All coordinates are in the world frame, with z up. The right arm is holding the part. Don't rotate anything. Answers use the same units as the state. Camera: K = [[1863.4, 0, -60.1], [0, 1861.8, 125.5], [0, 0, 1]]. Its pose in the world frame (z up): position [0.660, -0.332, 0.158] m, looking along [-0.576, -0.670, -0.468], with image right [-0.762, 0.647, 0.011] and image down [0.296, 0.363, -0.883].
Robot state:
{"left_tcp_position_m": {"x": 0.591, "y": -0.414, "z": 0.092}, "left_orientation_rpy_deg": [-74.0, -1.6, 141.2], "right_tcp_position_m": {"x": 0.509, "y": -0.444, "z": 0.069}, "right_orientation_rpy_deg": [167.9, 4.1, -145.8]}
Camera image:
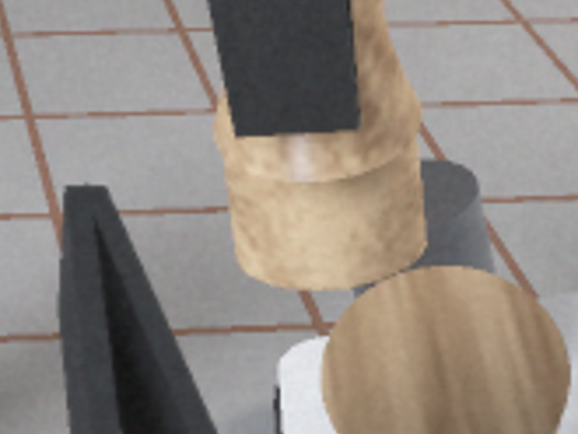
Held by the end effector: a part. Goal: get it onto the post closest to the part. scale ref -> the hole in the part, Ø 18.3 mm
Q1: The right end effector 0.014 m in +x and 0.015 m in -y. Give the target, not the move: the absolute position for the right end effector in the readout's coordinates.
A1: {"x": 0.523, "y": -0.459, "z": 0.069}
